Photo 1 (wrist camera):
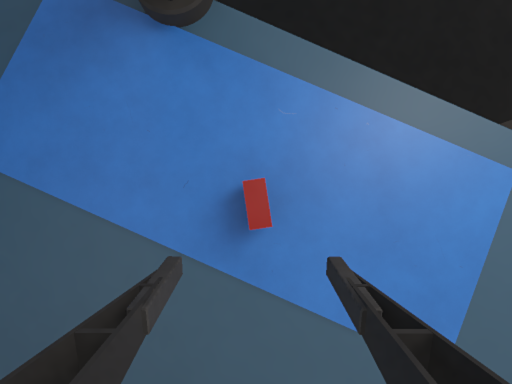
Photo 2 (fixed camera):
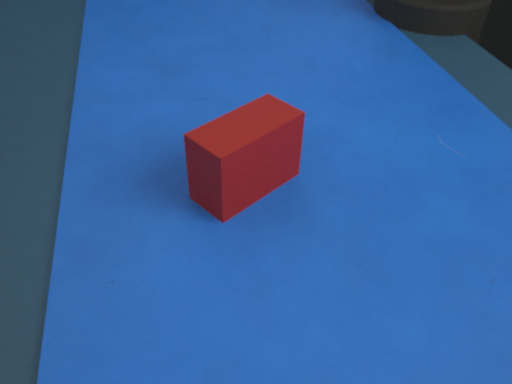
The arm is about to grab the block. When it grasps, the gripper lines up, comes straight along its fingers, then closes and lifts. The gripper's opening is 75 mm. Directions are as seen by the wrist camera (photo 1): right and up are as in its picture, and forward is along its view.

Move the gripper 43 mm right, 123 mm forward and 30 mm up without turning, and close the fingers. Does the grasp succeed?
No

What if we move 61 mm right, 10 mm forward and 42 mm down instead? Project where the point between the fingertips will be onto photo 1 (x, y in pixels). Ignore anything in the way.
[362, 334]

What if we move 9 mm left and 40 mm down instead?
[237, 342]
